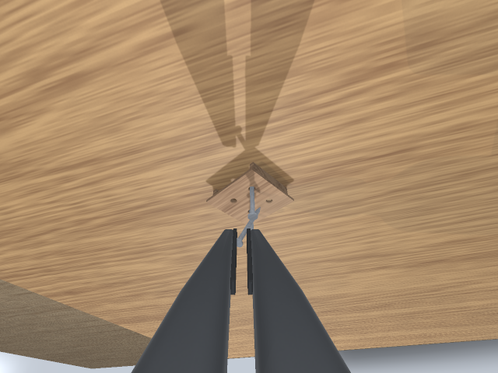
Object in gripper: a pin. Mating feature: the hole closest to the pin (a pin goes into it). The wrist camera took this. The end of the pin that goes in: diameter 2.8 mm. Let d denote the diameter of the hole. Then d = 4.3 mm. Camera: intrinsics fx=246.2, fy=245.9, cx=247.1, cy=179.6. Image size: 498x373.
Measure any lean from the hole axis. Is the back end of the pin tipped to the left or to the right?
left

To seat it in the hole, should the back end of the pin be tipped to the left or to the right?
right

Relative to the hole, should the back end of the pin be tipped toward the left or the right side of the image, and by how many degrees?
Toward the right side, 24 degrees

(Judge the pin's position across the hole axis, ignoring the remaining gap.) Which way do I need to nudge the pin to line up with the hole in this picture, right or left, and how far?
Right, 6.4 mm

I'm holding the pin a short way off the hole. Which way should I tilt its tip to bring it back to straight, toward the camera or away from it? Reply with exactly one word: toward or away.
toward

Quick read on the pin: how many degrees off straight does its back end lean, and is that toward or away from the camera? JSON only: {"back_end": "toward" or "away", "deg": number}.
{"back_end": "toward", "deg": 14}

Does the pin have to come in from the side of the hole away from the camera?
No

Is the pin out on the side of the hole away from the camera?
No

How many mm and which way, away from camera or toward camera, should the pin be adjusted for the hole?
2.8 mm away from the camera.
